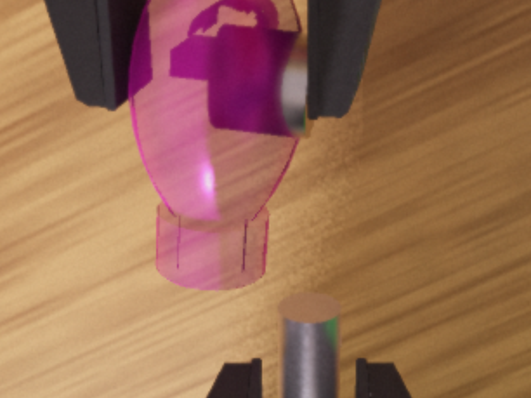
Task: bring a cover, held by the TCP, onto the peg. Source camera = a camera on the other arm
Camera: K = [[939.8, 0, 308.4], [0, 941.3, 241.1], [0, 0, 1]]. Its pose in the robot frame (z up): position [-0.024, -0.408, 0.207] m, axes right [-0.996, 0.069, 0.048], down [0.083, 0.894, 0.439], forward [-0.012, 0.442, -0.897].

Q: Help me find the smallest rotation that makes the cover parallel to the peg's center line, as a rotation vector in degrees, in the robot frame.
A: [-1, 0, 5]

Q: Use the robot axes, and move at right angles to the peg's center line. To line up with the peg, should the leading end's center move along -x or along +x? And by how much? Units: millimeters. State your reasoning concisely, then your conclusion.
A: Move right ≈ 15.4 mm, along [-1.00, 0.07, -0.01]
Move farther from the camera ≈ -7.8 mm, along [0.01, 0.03, -1.00]
x: 15.4 × -1.0 + -7.8 × 0.01 = -15.5 mm
So: 15.5 mm -x

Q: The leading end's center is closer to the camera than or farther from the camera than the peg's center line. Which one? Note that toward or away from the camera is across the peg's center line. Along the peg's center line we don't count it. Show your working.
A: Leading end at (210, 267), peg at (309, 307)
Gap along the axis ≈ 3.5 mm
Pushed straight on, it lands at (211, 286)
Its miss has a component of 23.0 px farther from the camera
Scale that way ≈ 2.95 px/mm
Offset = 23.0 / 2.95 = 7.8 mm
So: Farther

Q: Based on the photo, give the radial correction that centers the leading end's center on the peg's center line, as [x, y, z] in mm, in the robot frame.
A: [-15.5, 0.9, 7.7]

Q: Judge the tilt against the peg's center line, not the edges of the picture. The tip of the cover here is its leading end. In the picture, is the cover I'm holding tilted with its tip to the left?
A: Yes

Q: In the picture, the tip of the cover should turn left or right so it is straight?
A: right
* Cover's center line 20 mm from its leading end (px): (216, 148)
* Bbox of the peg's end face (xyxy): [277, 292, 341, 323]
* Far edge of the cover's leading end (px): (212, 245)
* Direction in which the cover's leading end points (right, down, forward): [-0.08, 0.92, 0.39]
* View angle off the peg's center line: 61°
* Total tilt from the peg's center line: 5°
